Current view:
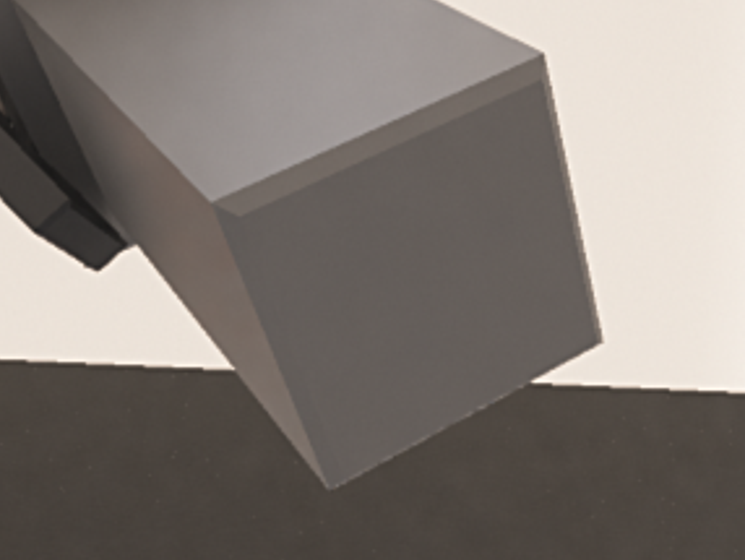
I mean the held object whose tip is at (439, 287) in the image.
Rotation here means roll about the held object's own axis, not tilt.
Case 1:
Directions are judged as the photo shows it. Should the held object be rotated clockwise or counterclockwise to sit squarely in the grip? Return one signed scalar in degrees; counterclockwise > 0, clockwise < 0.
20
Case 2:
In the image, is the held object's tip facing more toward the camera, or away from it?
Toward
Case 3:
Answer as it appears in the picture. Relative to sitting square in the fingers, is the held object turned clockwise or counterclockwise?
Clockwise
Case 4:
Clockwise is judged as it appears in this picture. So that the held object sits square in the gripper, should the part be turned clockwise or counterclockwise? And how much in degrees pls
20° counterclockwise
